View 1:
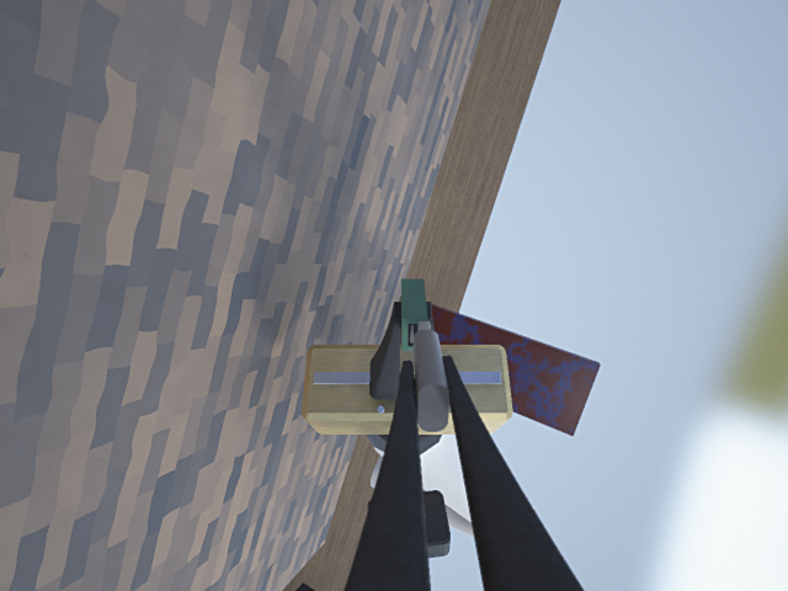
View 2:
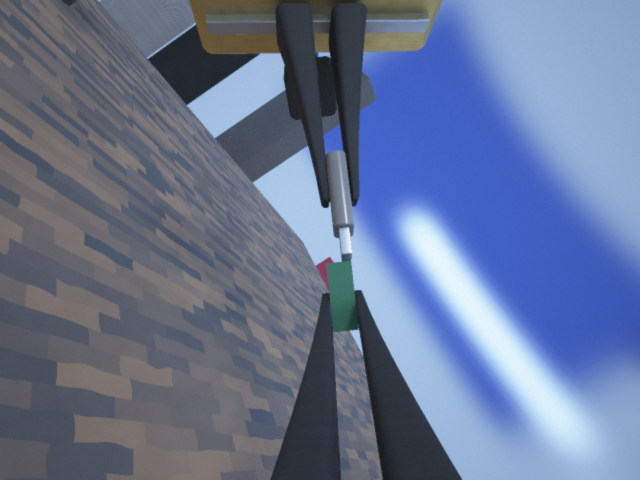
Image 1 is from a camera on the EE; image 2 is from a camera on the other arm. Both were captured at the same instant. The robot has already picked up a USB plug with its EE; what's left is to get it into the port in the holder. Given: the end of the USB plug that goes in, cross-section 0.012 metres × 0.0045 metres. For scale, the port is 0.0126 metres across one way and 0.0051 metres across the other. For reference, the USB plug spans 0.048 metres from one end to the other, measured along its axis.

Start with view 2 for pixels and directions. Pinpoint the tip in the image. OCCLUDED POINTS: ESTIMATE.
(346, 257)
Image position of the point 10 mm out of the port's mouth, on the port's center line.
(336, 239)
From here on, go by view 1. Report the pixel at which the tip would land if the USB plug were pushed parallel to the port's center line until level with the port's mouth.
(423, 331)
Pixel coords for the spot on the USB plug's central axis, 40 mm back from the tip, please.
(431, 392)
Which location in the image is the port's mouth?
(414, 335)
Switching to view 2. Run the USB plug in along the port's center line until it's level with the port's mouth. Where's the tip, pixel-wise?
(347, 261)
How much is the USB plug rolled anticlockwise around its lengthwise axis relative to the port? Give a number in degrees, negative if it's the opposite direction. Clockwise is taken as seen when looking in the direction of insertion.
1
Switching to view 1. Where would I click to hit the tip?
(423, 334)
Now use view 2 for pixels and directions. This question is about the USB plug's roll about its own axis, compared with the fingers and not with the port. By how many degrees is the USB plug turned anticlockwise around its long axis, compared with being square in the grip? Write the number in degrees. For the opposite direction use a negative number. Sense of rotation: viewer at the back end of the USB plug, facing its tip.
-7
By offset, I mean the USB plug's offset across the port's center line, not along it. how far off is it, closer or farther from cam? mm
farther, 2.1 mm
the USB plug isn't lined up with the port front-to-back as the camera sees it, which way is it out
back, away from the camera
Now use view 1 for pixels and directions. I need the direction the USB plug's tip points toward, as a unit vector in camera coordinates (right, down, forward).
[0.00, -0.39, 0.92]
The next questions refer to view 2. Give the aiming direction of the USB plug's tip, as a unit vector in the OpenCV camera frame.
[0.08, 0.94, -0.32]
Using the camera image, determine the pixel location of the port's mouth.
(338, 262)
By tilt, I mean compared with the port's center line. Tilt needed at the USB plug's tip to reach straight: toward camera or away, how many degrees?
Away, 15°
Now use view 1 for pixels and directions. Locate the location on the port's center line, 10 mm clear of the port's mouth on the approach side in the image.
(415, 352)
